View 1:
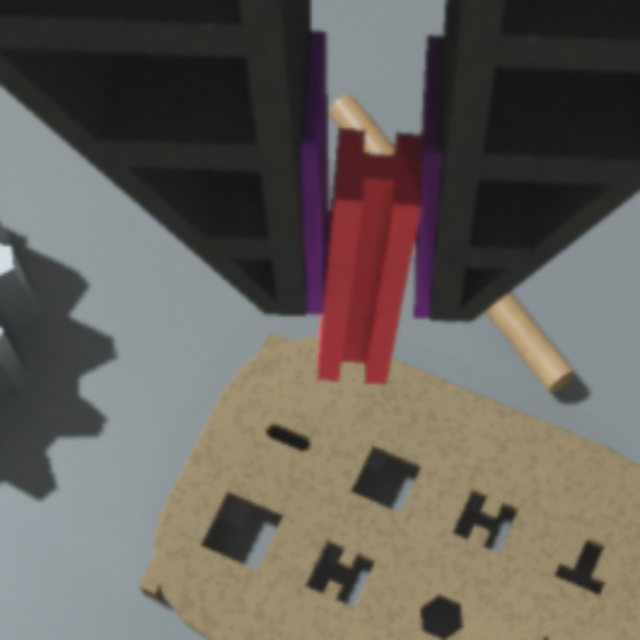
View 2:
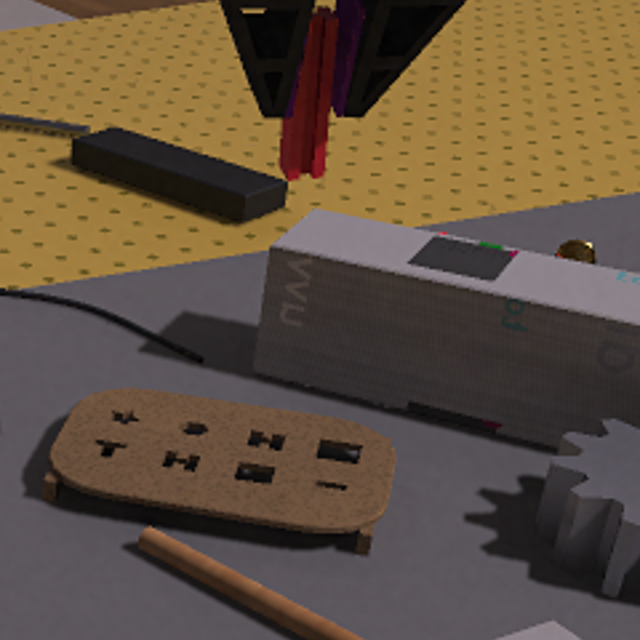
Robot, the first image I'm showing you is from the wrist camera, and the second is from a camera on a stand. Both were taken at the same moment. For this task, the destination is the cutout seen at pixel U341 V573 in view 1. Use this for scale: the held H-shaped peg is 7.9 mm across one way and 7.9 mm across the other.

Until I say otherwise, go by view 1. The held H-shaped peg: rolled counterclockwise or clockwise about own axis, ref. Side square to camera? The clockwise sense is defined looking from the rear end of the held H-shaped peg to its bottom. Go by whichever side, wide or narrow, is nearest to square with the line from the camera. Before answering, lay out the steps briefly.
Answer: Across its bottom, its midline runs from (318, 349) to (387, 354)
Square to the camera, that would run from (318, 346) to (387, 357)
So it's rolled about 5° counterclockwise
Answer: counterclockwise
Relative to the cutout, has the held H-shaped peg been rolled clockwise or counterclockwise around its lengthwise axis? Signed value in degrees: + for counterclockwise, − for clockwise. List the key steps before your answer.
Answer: Across its bottom, its midline runs from (318, 349) to (387, 354)
Matched to the cutout, that would run from (321, 337) to (384, 365)
So it's rolled about 22° counterclockwise
Answer: +22
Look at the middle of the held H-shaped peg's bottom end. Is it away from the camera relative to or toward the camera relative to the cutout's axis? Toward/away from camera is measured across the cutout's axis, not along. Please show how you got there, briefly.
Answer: View 1: bottom at (352, 351), cutout at (341, 573)
View 2: bottom at (301, 171), cutout at (265, 439)
Let g be the gap along the axis, d the offset away from view 1's camera, and s the offset to the right in view 1
s ≈ 3.8 mm
In view 1 it looks 25.0 mm out along the axis: 0.28 g + 0.96 d - 0.03 s = 25.0
In view 2 it looks 58.2 mm out along the axis: 0.89 g - 0.41 d - 0.19 s = 58.2
Solving: g = 69.0 mm, d = 6.0 mm
Answer: away
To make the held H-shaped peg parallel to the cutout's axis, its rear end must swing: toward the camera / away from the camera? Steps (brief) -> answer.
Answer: If it were straight, the held H-shaped peg would be seen about 25° from end-on
It's seen about 30° from end-on
Its rear end leans 30 - 25 = 5° away from the camera, so its bottom points toward the camera
Answer: toward
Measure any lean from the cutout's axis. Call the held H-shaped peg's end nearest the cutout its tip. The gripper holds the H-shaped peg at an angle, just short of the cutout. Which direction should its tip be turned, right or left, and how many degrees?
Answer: Right, 6 degrees
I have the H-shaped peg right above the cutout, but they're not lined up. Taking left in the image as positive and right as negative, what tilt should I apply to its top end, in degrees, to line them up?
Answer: 6°
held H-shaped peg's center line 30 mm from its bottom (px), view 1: (376, 192)
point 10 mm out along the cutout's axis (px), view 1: (339, 555)
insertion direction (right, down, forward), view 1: [0.00, 0.27, 0.96]
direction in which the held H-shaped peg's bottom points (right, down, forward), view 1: [-0.09, 0.34, 0.94]
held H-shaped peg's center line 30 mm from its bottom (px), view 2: (312, 33)
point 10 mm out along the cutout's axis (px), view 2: (271, 402)
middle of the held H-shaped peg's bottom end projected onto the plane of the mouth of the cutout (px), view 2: (259, 452)
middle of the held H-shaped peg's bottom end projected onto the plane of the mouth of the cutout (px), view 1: (361, 535)
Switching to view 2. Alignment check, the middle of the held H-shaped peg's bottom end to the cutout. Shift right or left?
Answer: right
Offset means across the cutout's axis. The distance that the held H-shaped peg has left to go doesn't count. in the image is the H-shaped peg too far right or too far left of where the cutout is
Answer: too far left
